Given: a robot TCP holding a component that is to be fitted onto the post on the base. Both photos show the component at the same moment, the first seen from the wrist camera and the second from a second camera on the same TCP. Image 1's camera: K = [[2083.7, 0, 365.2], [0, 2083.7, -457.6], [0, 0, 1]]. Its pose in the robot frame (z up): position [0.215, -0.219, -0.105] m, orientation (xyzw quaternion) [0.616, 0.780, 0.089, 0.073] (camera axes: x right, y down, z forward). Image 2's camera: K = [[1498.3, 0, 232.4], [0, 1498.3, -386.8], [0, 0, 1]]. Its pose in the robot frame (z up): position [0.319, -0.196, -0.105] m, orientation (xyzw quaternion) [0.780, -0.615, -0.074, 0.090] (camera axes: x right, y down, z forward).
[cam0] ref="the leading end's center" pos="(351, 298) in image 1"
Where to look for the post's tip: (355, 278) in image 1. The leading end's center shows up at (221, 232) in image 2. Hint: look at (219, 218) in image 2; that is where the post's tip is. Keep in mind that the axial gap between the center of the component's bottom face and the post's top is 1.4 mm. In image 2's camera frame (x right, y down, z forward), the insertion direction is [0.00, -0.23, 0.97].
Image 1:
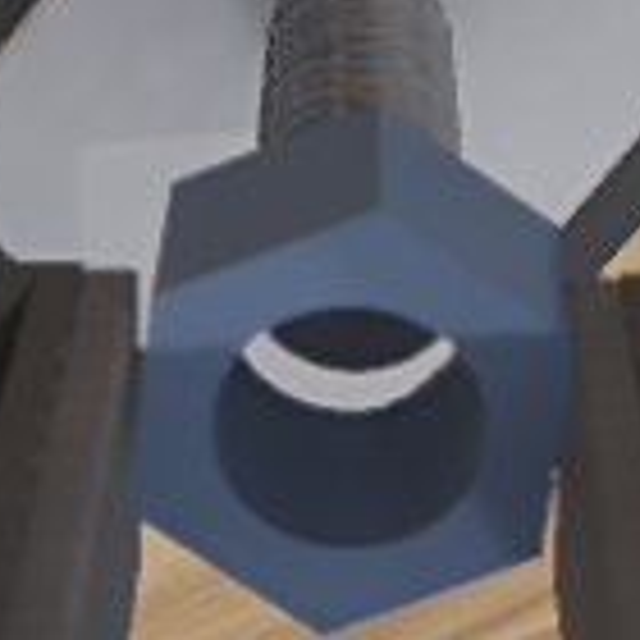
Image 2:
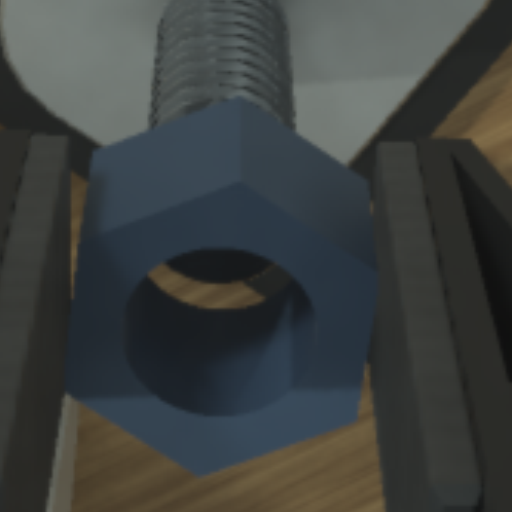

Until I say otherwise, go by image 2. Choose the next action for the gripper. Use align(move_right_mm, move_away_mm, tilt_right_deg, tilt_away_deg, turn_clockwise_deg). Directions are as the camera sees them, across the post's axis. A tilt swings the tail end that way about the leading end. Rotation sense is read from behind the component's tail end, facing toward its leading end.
align(-0.1, 0.1, 0, 0, 0)
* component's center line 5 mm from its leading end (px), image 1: (350, 372)
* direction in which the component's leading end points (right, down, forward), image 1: [0.00, -0.23, 0.97]
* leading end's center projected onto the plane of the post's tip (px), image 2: (221, 217)
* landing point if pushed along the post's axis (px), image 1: (352, 279)
